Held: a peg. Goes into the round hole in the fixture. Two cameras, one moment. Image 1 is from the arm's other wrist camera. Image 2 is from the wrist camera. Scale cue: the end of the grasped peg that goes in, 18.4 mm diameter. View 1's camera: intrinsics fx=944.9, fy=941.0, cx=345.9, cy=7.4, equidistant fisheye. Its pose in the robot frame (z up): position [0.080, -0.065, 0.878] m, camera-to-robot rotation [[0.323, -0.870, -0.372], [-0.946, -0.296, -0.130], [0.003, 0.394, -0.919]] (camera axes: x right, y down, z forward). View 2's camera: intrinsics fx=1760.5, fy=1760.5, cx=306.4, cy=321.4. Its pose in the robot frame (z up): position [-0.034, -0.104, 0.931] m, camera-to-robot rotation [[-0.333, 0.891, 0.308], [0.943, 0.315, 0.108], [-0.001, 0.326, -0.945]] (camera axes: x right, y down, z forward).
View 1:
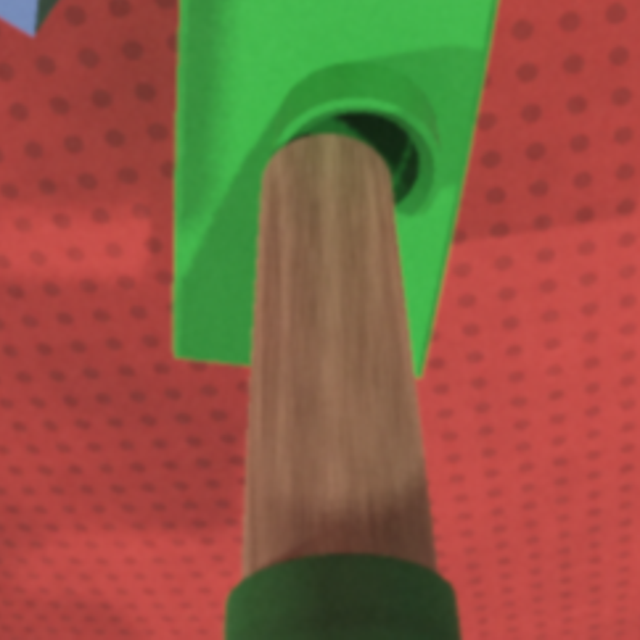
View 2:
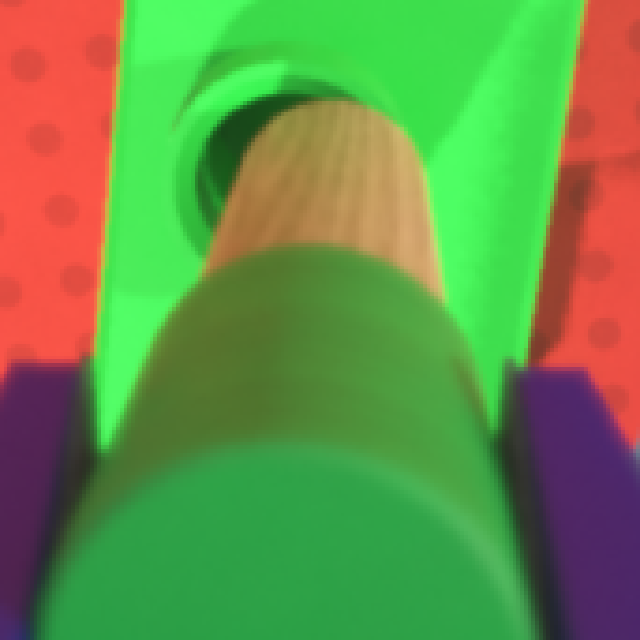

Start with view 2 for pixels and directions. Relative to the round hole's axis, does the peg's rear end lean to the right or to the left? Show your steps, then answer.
Leading end at (332, 194)
50 mm back along its center line: (317, 339)
If it were straight, that would be at (341, 378)
The difference has a component of 23.9 px to the left
At about 14.3 px/mm, that's 23.9 / 14.3 = 1.7 mm
Its rear end leans asin(1.7 / 50) = 2° that way, so its leading end points to the right
Final answer: left
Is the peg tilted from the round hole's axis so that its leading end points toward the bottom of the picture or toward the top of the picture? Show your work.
Leading end at (332, 194)
50 mm back along its center line: (317, 339)
If it were straight, that would be at (341, 378)
The difference has a component of 38.9 px toward the top of the picture
At about 13.42 px/mm, that's 38.9 / 13.42 = 2.9 mm
Its rear end leans asin(2.9 / 50) = 3° that way, so its leading end points toward the bottom of the picture
Final answer: down
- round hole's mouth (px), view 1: (356, 173)
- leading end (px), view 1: (326, 187)
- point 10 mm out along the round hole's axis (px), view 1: (357, 213)
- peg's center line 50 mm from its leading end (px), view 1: (336, 477)
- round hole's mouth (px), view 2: (287, 188)
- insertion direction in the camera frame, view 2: [0.00, -0.33, 0.95]
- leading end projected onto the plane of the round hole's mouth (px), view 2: (331, 186)
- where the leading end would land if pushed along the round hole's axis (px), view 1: (326, 175)
